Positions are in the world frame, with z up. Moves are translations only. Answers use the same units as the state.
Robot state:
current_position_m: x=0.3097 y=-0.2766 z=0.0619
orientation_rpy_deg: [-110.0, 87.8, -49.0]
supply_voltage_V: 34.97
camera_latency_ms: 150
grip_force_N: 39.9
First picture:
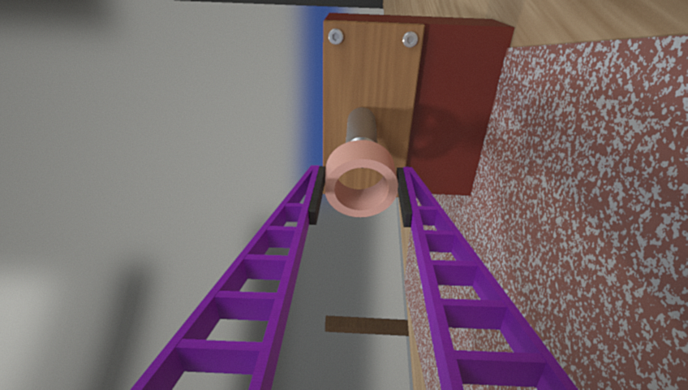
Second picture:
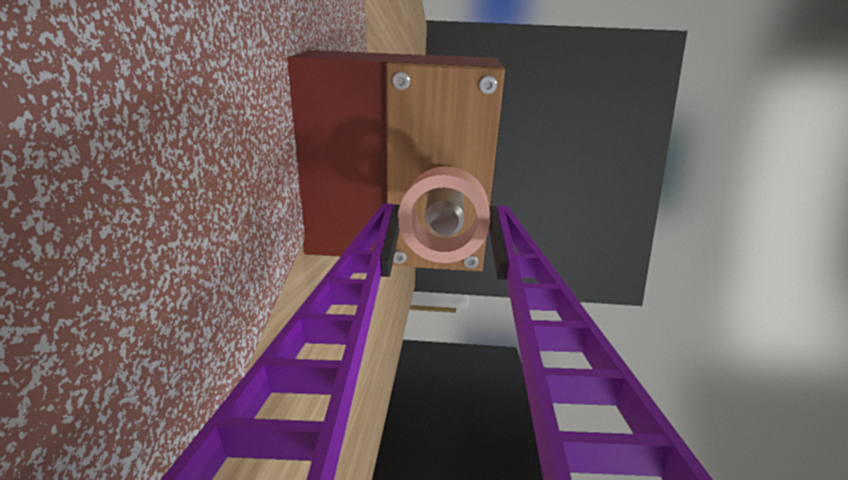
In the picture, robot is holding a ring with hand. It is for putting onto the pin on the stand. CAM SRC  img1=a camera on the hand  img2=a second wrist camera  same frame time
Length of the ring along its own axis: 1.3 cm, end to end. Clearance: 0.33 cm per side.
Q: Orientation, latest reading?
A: [-110.0, 87.8, -49.0]
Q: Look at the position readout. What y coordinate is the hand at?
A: -0.2766 m
